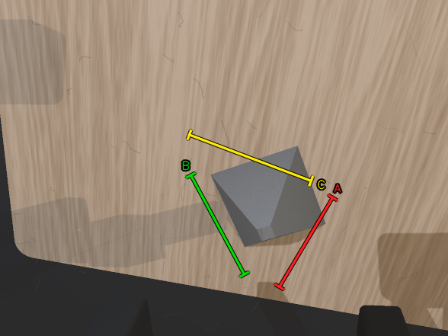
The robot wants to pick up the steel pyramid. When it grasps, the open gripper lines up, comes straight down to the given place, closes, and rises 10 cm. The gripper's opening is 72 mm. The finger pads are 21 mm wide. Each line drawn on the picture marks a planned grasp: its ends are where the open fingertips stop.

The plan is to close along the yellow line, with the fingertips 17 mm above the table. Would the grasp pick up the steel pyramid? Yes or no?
No
